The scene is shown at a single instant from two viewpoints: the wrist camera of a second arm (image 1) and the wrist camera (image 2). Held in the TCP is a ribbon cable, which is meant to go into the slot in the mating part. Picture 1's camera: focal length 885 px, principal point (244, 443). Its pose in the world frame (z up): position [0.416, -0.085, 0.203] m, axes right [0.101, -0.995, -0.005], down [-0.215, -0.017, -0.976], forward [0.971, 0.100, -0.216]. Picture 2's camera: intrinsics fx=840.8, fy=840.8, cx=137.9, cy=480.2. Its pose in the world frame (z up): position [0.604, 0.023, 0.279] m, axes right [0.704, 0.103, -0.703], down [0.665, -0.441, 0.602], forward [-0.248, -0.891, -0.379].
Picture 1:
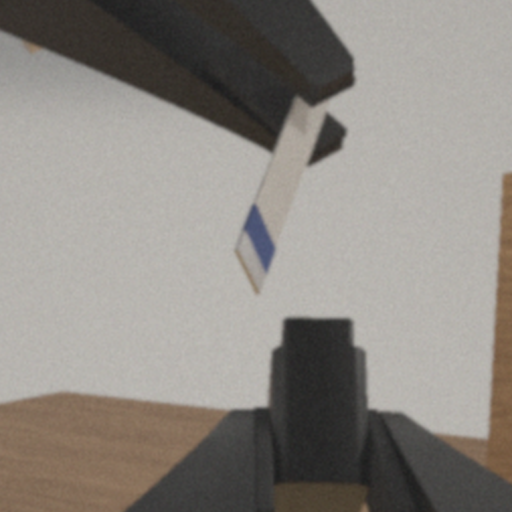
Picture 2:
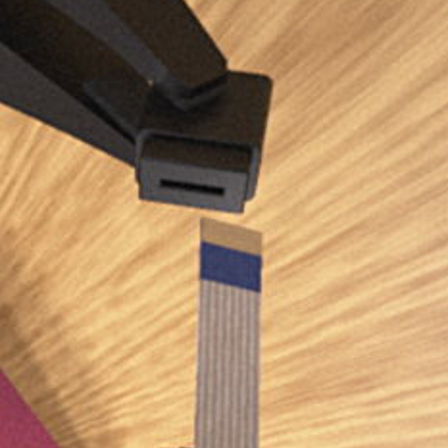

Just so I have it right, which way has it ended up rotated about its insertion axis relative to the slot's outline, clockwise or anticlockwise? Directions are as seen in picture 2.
Clockwise
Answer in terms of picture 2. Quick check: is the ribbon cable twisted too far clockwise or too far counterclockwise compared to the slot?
clockwise
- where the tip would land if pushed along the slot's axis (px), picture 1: (245, 372)
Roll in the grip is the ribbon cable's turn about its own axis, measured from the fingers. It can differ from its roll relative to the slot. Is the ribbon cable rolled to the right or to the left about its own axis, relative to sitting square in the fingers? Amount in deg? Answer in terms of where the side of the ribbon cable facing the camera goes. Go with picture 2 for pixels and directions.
23° right
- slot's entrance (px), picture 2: (191, 187)
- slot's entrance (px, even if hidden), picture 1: (313, 348)
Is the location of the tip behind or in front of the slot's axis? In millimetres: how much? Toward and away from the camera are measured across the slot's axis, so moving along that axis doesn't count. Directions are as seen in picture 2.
10.1 mm in front
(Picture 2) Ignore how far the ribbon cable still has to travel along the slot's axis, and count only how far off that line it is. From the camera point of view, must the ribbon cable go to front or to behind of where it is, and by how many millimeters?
To behind, 10.1 mm
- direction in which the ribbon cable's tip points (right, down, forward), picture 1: [-0.28, 0.83, -0.48]
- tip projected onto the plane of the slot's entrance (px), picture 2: (245, 147)
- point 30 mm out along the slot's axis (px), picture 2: (162, 323)
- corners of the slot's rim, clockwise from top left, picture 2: (161, 179), (223, 188), (222, 195), (160, 186)
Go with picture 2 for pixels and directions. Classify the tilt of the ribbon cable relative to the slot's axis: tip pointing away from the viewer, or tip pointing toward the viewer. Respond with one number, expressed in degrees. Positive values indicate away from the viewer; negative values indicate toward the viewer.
-15
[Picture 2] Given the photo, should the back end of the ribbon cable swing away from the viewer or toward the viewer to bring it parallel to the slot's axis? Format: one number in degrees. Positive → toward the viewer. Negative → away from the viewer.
15
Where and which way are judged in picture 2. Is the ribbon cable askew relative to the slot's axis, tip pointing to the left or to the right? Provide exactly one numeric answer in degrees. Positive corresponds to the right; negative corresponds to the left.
-9
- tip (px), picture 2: (231, 225)
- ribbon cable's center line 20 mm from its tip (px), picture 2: (229, 350)
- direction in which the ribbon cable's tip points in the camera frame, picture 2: [0.05, -0.97, 0.24]
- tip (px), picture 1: (247, 272)
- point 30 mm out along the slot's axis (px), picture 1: (311, 176)
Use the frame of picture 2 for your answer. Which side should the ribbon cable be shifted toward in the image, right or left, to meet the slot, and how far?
Left, 7.4 mm
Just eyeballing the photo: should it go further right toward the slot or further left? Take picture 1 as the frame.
It should go further right.
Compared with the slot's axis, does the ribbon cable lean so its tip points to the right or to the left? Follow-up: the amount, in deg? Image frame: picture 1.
15° left
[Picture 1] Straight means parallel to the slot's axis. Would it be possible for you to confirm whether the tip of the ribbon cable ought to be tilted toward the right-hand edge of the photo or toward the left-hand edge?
It ought to be tilted toward the right-hand edge.
